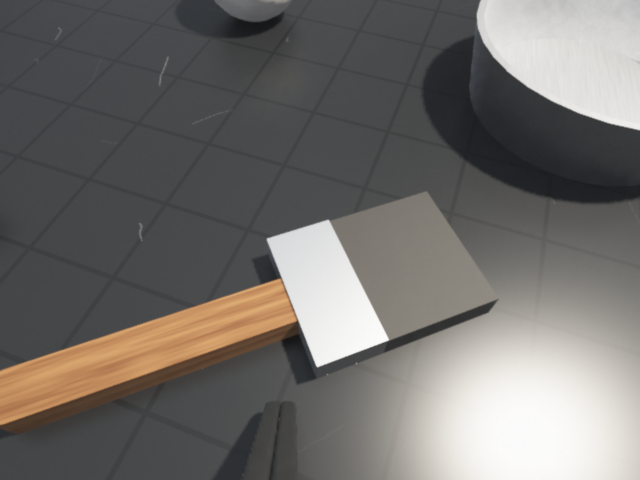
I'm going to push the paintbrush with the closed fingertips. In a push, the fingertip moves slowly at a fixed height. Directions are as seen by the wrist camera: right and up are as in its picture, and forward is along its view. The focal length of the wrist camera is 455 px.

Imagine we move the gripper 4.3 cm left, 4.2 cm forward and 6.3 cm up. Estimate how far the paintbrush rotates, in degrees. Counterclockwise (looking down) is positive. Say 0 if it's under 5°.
-42

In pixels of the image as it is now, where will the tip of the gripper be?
(185, 218)

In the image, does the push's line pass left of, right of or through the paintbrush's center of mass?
Left of it

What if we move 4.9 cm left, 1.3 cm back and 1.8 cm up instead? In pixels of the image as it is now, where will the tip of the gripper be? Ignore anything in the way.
(110, 364)

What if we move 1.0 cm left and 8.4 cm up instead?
(249, 150)
